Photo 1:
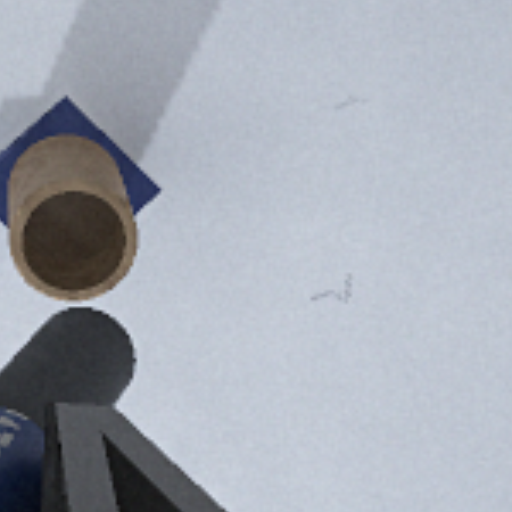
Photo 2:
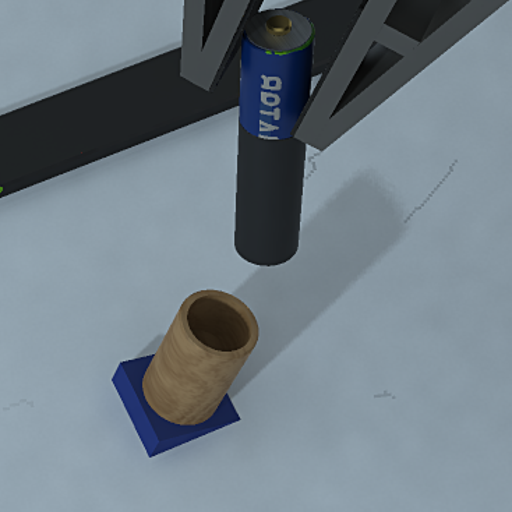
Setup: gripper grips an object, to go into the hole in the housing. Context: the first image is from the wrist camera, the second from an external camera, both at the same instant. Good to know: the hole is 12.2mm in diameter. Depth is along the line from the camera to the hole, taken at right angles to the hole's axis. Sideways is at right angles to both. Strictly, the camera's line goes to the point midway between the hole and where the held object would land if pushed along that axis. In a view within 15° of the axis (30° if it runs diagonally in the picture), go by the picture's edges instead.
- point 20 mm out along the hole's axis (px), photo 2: [257, 257]
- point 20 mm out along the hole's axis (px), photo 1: [83, 296]
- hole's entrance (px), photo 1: [73, 241]
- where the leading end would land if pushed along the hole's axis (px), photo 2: [212, 337]
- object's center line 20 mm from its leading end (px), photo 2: [271, 153]
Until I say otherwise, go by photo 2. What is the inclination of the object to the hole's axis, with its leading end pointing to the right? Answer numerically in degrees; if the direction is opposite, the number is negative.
18.4
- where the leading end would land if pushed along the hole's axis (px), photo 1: [72, 271]
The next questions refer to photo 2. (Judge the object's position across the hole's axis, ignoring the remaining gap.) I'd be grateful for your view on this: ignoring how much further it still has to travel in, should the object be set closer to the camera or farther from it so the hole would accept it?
farther
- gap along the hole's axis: 27.7 mm
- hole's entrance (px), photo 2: [219, 323]
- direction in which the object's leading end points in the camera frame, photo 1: [0.25, -0.21, 0.95]
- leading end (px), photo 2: [266, 244]
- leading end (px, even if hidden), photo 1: [85, 354]
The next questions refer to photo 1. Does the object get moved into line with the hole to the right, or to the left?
right
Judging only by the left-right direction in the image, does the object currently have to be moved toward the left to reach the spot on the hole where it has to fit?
No
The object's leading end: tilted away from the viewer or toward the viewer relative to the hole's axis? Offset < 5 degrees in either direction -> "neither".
neither
